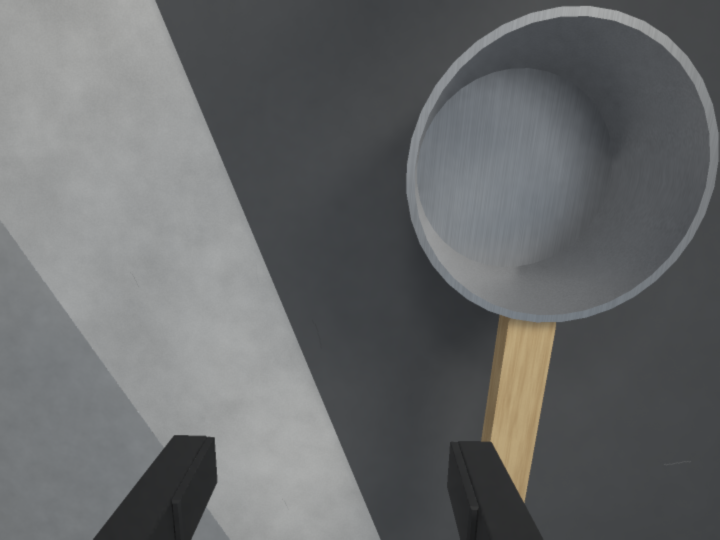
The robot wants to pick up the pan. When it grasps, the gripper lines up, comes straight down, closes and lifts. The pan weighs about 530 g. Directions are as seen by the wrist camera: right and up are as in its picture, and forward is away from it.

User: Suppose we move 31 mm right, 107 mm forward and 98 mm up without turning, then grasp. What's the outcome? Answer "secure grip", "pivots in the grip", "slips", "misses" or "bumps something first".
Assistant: secure grip
